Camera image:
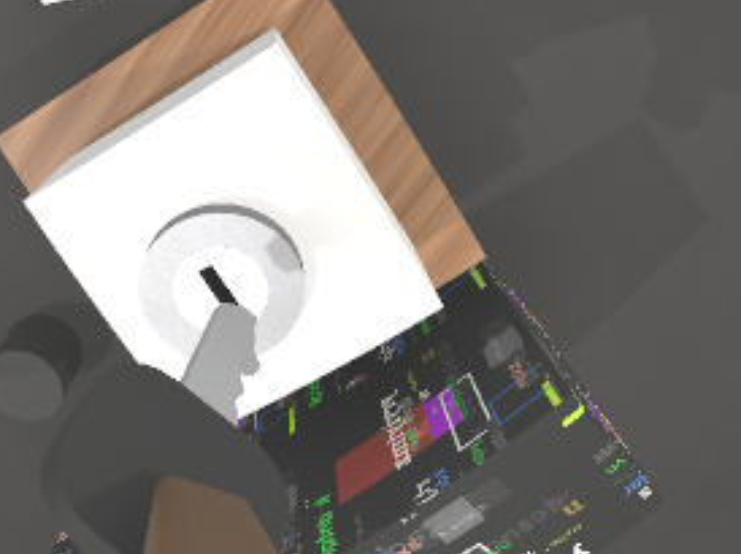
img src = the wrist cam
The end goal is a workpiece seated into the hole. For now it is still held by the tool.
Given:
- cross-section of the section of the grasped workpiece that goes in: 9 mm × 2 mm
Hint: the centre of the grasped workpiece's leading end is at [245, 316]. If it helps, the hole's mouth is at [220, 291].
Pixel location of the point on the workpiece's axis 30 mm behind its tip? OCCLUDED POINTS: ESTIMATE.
[194, 443]

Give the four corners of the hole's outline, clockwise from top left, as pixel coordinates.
[197, 271], [211, 264], [243, 310], [230, 317]

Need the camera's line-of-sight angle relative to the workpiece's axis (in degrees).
31°

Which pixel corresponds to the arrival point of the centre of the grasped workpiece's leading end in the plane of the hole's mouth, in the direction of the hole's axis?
[248, 285]

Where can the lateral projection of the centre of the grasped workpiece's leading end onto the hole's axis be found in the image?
[215, 322]

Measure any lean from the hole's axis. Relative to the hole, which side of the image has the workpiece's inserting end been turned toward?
Right

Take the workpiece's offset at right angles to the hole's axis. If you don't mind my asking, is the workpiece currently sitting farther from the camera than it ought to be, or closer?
closer

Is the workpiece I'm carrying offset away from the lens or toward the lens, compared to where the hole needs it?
It's offset toward the lens.

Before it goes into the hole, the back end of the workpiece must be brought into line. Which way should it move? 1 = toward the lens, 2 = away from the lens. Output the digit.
1

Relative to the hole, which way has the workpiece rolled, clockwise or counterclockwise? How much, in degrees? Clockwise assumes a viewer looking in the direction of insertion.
Counterclockwise, 17°

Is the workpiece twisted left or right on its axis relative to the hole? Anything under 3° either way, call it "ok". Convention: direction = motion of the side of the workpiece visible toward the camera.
Left

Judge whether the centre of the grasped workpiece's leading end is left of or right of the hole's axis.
Right

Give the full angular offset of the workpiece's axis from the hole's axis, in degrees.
10°
